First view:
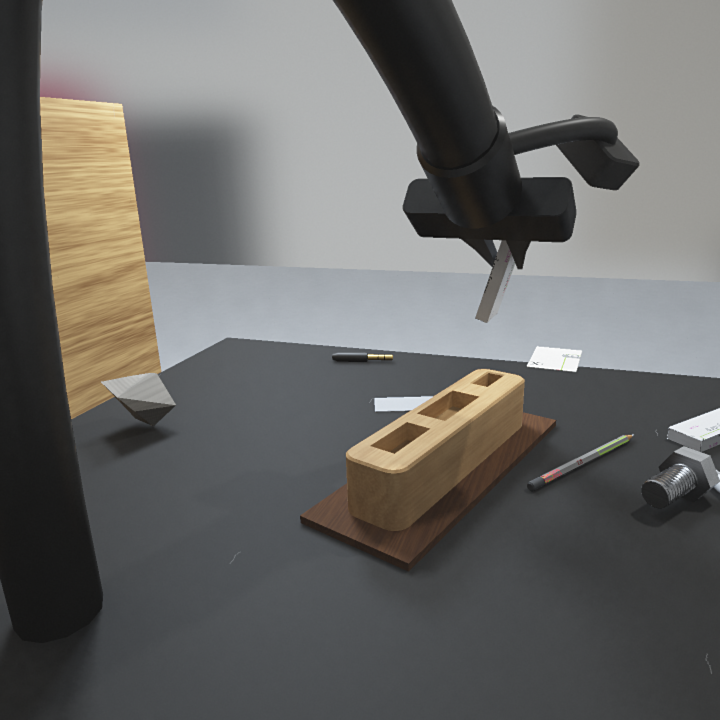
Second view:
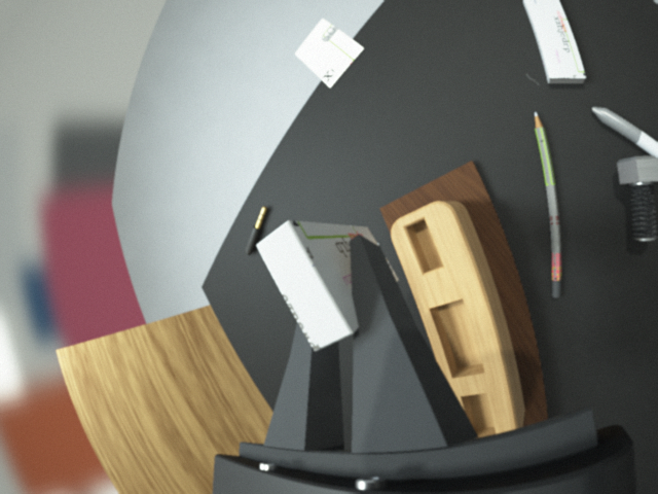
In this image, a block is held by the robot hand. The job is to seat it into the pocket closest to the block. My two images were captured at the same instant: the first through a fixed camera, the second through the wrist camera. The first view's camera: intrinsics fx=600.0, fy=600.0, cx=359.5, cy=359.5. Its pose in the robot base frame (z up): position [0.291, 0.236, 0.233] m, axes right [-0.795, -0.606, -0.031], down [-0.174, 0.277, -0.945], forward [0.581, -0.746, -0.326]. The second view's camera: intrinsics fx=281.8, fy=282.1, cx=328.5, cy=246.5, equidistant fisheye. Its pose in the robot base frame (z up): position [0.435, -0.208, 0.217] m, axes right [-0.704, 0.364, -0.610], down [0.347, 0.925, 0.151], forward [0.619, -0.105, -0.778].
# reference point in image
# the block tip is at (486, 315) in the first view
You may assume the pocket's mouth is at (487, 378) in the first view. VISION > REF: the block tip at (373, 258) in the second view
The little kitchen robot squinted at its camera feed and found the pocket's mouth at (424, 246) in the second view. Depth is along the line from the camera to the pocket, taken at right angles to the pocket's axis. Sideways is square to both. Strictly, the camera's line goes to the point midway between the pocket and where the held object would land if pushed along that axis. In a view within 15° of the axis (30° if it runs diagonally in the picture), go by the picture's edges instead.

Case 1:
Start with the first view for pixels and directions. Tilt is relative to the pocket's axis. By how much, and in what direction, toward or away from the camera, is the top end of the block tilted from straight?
8° toward the camera
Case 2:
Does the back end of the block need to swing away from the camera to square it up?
Yes
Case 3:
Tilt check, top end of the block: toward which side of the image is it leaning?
Right
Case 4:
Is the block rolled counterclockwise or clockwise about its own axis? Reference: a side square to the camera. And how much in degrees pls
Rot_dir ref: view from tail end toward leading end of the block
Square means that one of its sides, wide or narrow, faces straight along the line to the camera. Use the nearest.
11° clockwise
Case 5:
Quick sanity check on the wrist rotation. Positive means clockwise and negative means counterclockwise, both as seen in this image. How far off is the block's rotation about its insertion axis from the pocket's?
-9°
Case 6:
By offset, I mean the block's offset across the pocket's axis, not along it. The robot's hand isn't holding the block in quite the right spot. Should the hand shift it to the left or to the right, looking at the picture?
It should shift it to the right.
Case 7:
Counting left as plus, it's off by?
3 mm
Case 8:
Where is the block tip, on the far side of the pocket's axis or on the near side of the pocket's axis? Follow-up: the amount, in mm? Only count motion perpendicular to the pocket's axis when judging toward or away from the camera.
7 mm to the far side
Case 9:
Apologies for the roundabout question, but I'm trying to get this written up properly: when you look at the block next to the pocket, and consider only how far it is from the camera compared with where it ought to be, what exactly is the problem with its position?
It's too far from the camera
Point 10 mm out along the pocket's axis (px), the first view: (488, 367)
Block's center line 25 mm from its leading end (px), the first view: (495, 288)
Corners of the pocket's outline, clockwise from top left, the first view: (471, 382), (488, 371), (503, 374), (487, 386)
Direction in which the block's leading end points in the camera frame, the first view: [-0.21, 0.85, 0.49]
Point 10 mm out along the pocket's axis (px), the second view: (418, 249)
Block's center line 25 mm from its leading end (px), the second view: (360, 264)
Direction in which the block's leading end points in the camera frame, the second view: [0.36, -0.05, 0.93]
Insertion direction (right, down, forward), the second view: [0.61, -0.15, 0.78]
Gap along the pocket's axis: 53 mm
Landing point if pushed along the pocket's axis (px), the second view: (413, 243)
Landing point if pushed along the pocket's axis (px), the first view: (484, 375)
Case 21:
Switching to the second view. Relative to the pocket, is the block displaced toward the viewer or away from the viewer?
Away from the viewer
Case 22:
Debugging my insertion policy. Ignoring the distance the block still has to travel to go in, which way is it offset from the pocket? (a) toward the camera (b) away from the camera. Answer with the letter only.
b
